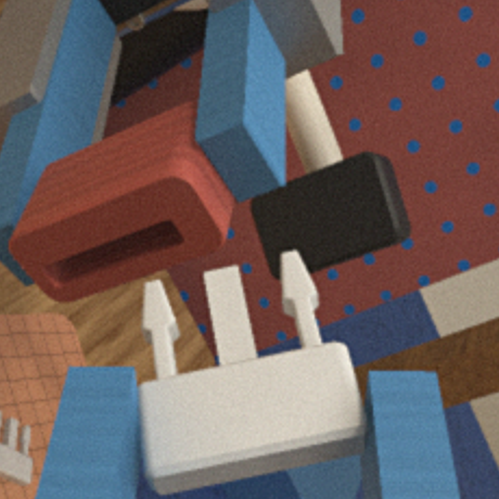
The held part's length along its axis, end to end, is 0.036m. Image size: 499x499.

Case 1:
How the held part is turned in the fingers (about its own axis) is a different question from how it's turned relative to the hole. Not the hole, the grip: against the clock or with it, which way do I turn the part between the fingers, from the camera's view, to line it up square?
with
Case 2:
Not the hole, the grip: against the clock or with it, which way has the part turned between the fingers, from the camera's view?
against
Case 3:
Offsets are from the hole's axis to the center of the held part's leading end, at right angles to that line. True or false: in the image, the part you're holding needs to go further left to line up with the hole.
True
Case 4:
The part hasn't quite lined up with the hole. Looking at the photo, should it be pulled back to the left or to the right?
It should be pulled back to the left.
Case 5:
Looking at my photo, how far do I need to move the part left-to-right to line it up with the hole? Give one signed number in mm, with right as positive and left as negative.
-19.3 mm
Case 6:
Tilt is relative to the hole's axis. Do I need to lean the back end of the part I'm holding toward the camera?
Yes.
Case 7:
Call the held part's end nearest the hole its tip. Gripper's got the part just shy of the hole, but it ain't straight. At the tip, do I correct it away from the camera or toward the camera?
Away
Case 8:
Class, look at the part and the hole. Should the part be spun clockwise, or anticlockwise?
anticlockwise
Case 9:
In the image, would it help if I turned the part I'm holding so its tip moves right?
Yes
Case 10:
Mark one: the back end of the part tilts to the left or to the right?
right
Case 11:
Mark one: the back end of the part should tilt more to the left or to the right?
left
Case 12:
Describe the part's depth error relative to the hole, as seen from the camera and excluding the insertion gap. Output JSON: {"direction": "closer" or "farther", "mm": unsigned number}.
{"direction": "closer", "mm": 13.0}
